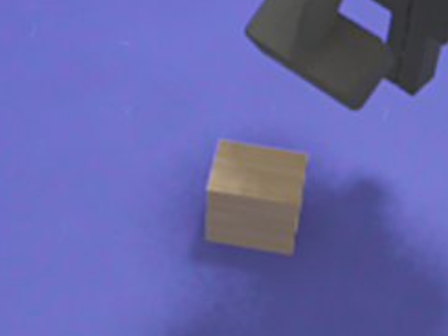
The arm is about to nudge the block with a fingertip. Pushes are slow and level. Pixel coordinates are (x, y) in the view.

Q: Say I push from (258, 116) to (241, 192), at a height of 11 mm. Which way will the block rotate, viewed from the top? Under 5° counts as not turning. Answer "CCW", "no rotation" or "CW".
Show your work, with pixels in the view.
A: In the view, it goes mostly down.
The center of mass is at (255, 197). Projected to the push's height, it's at (254, 210).
The push's line passes left of the center of mass.
Pushing down, left of the center of mass, turns it counterclockwise.
Answer: CCW
